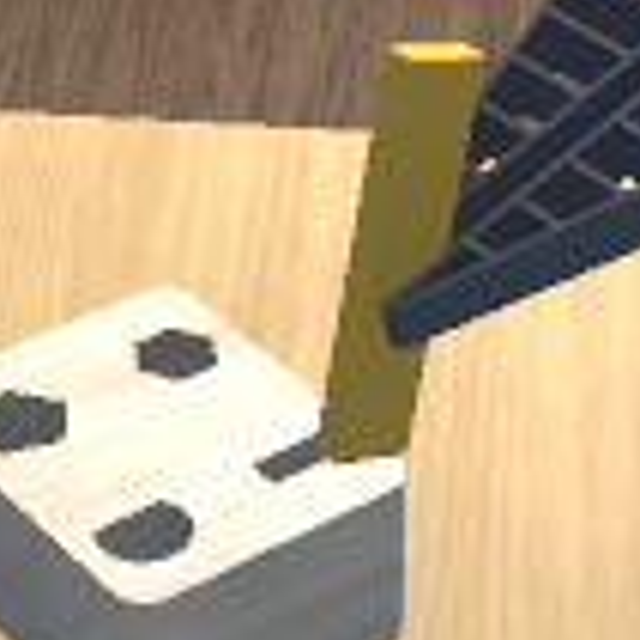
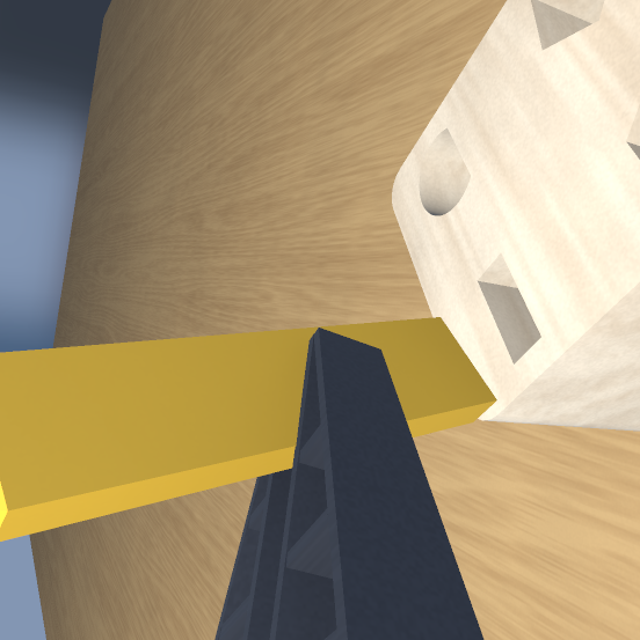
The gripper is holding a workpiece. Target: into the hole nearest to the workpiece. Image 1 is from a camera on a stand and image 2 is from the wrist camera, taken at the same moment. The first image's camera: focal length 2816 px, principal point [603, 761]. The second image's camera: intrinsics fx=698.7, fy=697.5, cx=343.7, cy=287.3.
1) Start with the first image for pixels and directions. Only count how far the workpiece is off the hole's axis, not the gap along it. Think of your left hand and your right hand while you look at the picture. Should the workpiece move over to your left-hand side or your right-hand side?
It should move over to the left-hand side.
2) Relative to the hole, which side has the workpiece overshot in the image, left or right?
Right
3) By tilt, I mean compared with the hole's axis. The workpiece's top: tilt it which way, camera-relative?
Toward the camera.
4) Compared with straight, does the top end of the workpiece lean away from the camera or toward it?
away
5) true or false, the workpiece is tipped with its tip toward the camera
true
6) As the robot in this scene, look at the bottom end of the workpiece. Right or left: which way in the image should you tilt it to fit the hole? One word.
right
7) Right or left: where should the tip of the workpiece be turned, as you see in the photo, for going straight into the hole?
right
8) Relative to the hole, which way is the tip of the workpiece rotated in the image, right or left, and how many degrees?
Left, 10 degrees
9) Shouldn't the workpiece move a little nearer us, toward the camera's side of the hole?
No
